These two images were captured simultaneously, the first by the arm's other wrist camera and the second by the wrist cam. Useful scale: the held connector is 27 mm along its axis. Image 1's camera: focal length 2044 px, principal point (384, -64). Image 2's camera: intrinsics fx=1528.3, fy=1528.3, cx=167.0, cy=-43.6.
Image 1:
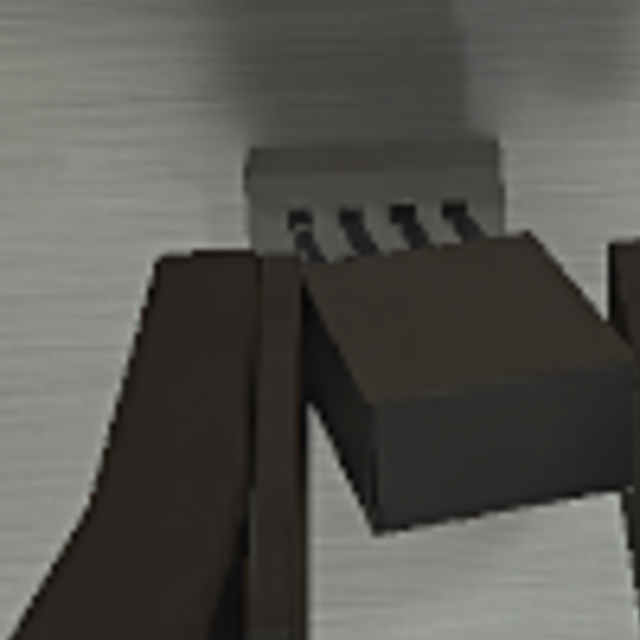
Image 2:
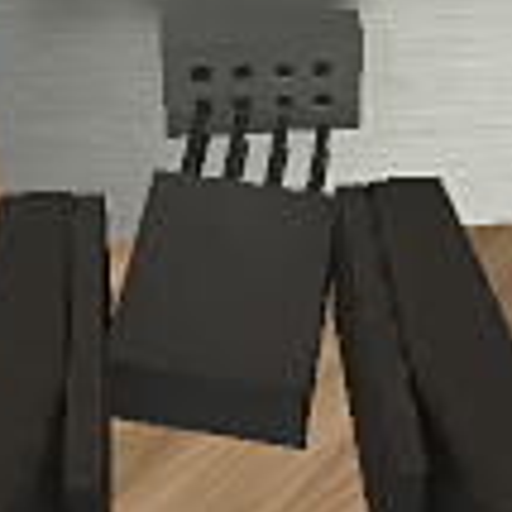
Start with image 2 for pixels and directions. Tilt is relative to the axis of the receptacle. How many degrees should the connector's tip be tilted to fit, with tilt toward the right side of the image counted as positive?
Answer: -14°
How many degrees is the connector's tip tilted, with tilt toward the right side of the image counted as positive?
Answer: 14°
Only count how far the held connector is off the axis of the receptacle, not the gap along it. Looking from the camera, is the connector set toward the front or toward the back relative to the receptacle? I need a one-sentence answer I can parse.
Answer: It is set toward the back.
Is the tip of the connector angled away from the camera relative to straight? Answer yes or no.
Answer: no
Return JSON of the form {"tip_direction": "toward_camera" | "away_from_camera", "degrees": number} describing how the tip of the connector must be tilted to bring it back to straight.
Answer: {"tip_direction": "away_from_camera", "degrees": 6}
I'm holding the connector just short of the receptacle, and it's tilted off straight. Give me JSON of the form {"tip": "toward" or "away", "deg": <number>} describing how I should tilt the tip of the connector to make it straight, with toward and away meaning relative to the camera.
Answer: {"tip": "away", "deg": 6}
